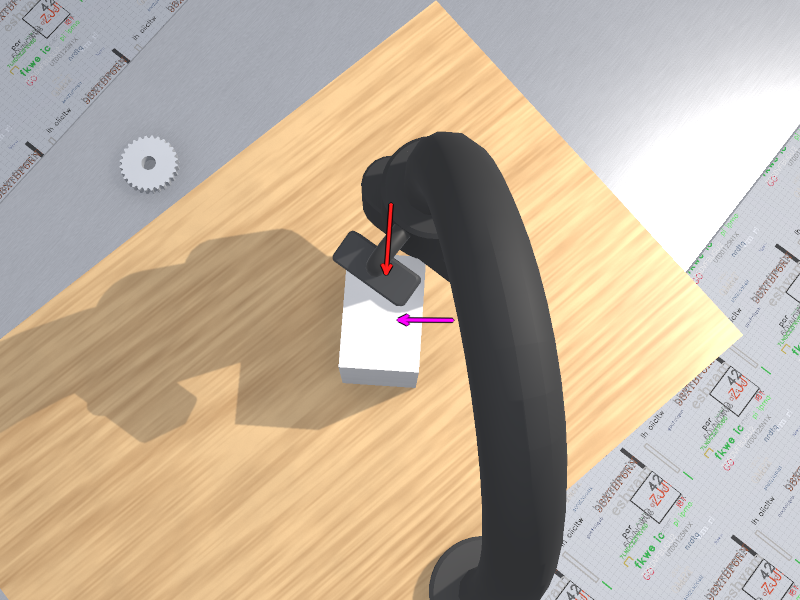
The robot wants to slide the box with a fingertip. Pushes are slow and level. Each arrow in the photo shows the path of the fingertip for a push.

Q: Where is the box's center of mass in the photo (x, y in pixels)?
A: (382, 322)
